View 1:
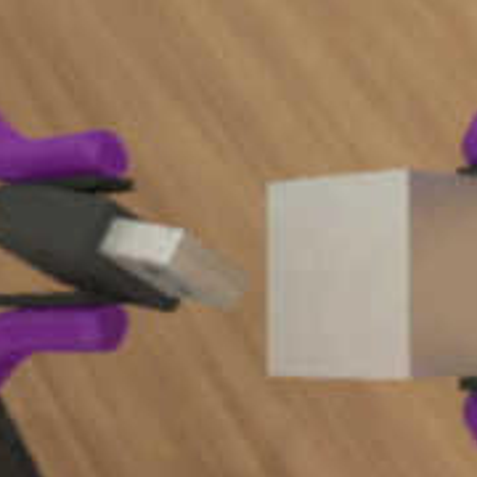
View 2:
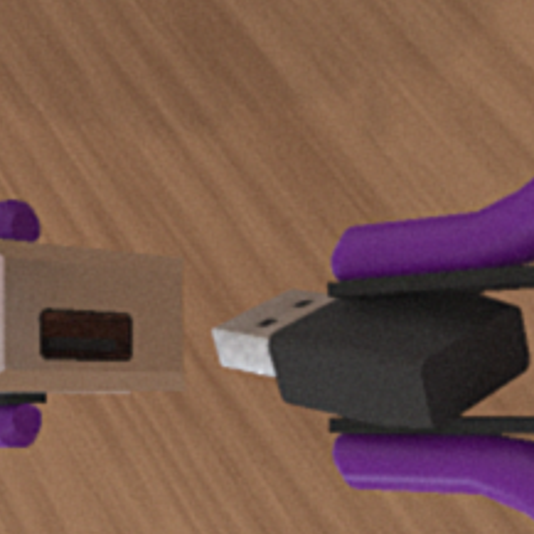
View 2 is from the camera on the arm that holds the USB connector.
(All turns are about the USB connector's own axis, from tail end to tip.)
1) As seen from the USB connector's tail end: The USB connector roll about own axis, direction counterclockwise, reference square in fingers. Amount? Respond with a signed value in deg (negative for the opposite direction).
+25
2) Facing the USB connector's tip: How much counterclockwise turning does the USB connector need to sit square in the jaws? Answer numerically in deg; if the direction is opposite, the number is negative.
+25
